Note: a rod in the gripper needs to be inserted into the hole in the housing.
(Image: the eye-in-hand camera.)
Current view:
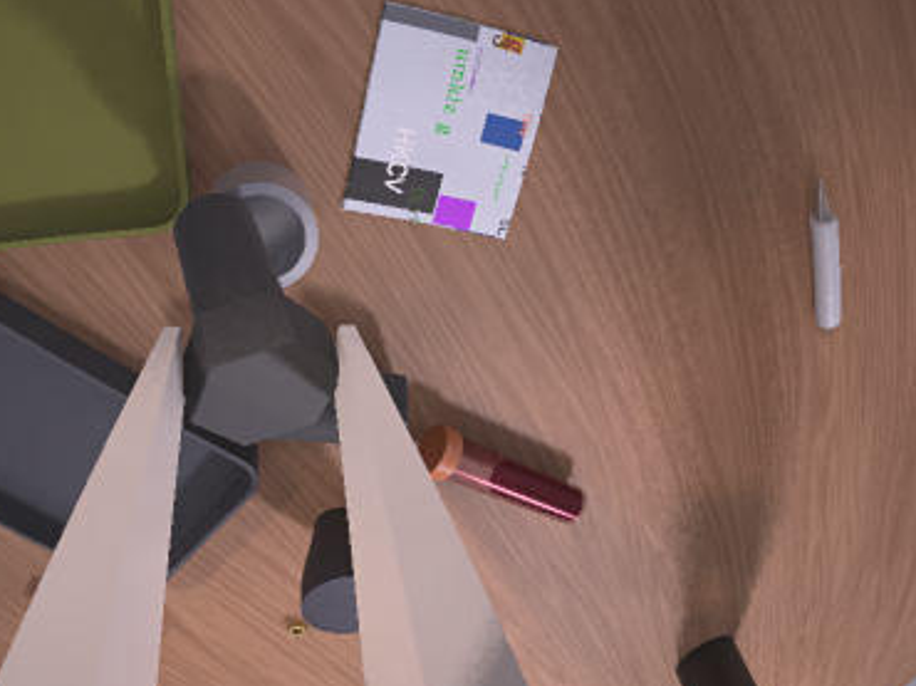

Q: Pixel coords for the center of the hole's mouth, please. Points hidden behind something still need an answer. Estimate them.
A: (259, 239)
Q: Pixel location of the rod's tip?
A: (212, 223)
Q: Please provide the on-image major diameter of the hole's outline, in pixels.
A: 94
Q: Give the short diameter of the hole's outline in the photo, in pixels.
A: 87
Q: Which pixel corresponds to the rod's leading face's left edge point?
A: (178, 226)
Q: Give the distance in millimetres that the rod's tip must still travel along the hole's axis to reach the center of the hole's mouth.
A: 5.7 mm
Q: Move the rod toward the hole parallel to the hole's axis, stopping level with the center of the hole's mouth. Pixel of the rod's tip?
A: (213, 217)
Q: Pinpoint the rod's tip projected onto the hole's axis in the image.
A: (259, 245)
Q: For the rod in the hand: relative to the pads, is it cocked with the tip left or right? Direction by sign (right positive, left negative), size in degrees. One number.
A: -13
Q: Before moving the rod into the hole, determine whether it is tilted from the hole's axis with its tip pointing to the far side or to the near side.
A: Near side
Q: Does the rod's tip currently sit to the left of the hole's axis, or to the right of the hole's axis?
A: Left
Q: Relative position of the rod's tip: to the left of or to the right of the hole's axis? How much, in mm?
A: 14.6 mm left
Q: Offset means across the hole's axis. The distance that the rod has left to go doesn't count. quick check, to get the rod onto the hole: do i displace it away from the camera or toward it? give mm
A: away from the camera, 6.2 mm
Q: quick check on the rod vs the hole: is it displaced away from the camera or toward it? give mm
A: toward the camera, 6.2 mm
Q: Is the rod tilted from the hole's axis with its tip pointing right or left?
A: Left
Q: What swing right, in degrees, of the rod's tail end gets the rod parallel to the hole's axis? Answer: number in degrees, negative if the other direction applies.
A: -15
